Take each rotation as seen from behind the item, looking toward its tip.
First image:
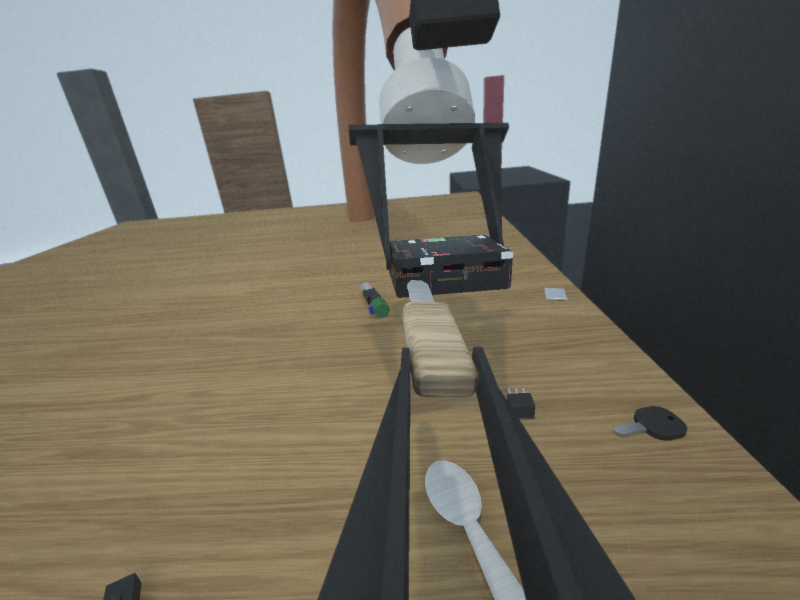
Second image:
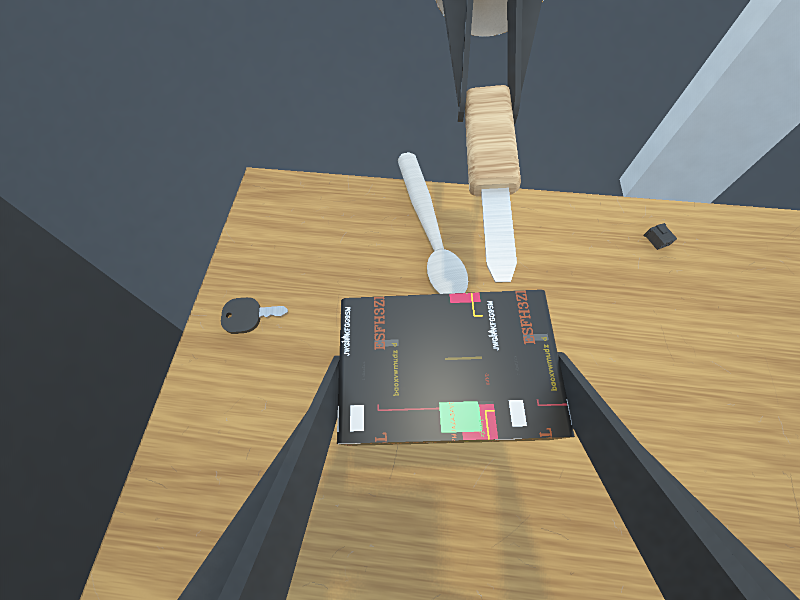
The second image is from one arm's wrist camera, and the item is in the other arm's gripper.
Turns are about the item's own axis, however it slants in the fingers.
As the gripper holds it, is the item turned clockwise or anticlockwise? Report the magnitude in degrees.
5 degrees clockwise
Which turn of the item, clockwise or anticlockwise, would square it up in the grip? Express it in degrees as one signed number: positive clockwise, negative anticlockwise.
-5
